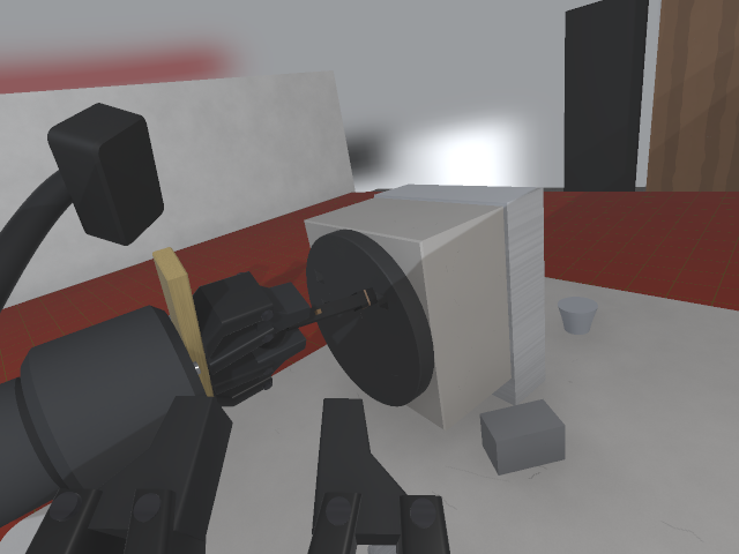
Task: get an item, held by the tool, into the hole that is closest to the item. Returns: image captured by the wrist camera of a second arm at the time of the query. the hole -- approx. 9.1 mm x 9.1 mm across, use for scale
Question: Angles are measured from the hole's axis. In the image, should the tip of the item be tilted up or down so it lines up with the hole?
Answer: up
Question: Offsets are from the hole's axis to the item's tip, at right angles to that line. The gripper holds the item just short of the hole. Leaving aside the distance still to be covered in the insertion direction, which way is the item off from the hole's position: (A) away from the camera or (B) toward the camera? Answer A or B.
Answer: B
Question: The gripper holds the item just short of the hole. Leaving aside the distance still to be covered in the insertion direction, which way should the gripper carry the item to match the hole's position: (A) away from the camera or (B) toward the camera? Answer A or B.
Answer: A
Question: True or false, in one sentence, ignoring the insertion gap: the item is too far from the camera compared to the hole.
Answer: False, it is not too far from the camera.
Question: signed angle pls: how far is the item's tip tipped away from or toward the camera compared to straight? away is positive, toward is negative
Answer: +4°
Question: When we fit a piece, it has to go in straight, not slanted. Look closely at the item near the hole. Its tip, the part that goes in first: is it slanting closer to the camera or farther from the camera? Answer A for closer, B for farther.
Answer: B
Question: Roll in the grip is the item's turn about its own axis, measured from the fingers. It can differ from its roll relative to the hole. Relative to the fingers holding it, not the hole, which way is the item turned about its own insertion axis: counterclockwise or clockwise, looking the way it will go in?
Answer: Clockwise
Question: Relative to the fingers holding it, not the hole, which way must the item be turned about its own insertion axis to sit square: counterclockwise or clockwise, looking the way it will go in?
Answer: Counterclockwise
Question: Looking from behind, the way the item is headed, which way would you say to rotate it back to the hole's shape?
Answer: Clockwise.
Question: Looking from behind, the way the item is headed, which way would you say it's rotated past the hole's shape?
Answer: Counterclockwise.
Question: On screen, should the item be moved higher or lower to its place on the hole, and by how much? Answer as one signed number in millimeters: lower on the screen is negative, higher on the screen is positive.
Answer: -4.6 mm
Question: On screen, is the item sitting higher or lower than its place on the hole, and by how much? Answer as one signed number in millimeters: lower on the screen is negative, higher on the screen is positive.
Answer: +4.6 mm
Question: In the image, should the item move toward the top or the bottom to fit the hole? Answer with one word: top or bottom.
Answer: bottom
